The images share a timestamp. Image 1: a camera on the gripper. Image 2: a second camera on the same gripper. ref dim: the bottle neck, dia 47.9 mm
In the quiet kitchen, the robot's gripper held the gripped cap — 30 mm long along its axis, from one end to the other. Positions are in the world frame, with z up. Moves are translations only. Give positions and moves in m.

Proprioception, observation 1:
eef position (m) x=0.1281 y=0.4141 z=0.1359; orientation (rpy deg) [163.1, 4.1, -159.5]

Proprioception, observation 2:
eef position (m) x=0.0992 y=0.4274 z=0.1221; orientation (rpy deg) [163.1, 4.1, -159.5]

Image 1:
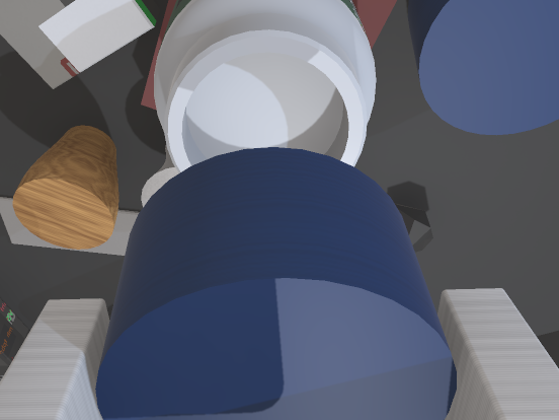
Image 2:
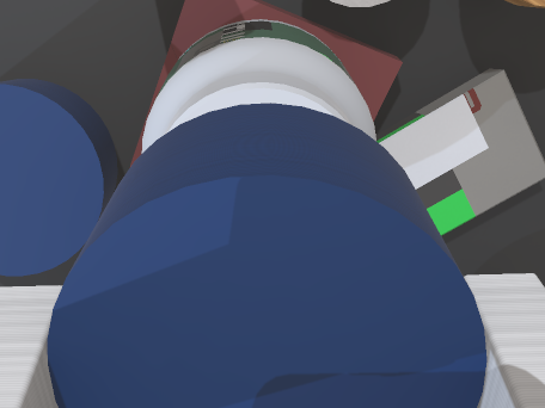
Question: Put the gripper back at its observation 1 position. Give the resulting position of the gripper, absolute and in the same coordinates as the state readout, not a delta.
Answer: x=0.1281 y=0.4141 z=0.1359
